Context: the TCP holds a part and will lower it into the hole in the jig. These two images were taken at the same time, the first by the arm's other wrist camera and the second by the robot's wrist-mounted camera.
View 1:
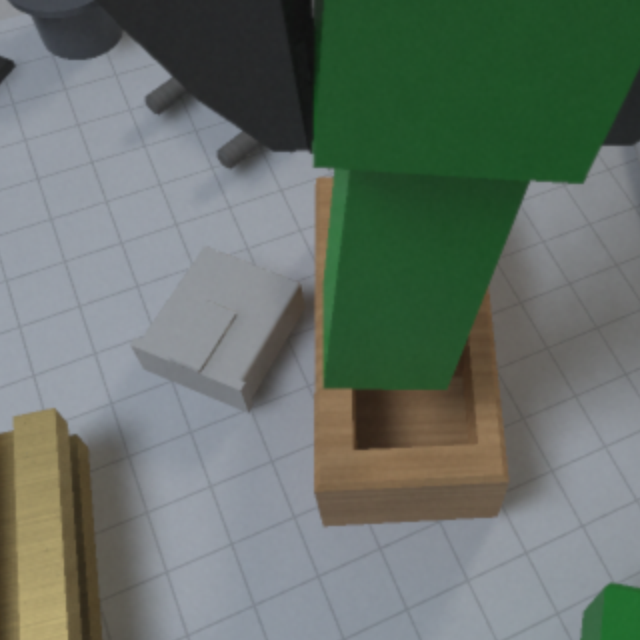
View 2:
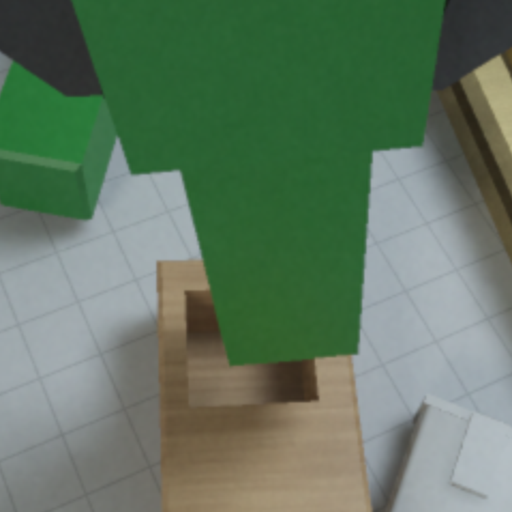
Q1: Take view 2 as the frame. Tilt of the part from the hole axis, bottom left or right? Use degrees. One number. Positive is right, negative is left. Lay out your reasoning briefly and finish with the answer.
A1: Bottom at (288, 305)
50 mm back along its center line: (271, 115)
If it were straight, that would be at (326, 111)
The difference has a component of 53.2 px left
At about 8.62 px/mm, that's 53.2 / 8.62 = 6.2 mm
Its rear end leans asin(6.2 / 50) = 7° that way, so its bottom points right
So: 7
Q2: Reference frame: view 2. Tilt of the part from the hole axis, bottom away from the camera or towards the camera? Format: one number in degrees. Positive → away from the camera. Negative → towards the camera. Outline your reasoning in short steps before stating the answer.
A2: If it were straight, the part would be seen about 27° from end-on
It's seen about 26° from end-on
Its rear end leans 27 - 26 = 1° towards the camera, so its bottom points away from the camera
So: 1
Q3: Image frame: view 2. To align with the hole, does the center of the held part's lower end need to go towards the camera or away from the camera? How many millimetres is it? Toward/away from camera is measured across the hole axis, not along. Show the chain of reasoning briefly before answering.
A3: View 2: bottom at (288, 305), hole at (250, 344)
View 1: bottom at (383, 338), hole at (412, 390)
Let g be the gap along the axis, d the offset away from view 2's camera, and s the offset to the right in view 2
s ≈ 5.5 mm
In view 2 it looks 7.1 mm out along the axis: 0.41 g + 0.91 d - 0.04 s = 7.1
In view 1 it looks 8.8 mm out along the axis: 0.43 g - 0.9 d + 0.13 s = 8.8
Solving: g = 18.3 mm, d = -0.2 mm
So: 0.2 mm away
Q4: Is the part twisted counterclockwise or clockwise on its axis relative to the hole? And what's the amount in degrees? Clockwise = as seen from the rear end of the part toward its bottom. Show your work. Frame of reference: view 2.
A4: Across its bottom, its midline runs from (233, 310) to (343, 300)
Matched to the hole, that would run from (233, 310) to (343, 300)
So it's rolled about 0°
So: 0°
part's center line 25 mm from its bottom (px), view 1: (401, 257)
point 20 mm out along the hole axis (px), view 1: (414, 340)
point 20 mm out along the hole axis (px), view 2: (256, 293)
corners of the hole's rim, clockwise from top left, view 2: (184, 290), (306, 286), (319, 401), (189, 407)
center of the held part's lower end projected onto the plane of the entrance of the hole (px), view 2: (279, 350)
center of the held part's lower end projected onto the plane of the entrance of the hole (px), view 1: (384, 384)
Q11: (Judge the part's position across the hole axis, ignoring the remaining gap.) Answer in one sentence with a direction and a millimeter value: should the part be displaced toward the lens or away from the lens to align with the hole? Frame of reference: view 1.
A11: It should be displaced 1.3 mm toward the lens.
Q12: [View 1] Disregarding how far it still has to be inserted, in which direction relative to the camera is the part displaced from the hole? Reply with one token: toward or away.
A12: away
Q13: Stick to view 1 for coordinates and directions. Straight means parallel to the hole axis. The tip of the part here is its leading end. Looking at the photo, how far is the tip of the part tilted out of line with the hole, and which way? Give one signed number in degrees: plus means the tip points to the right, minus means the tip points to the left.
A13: -7°
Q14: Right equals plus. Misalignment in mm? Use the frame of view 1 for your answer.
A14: -5.4 mm
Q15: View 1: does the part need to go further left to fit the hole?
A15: no
